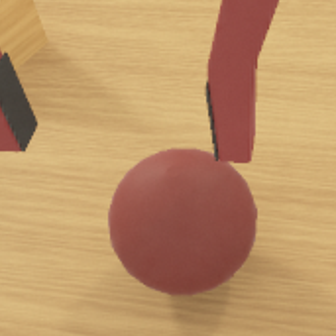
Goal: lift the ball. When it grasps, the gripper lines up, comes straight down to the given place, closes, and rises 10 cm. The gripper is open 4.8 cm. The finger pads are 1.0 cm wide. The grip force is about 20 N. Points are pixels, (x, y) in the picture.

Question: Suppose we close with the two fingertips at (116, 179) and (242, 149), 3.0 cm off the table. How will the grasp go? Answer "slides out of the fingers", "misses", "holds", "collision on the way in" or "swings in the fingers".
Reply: slides out of the fingers
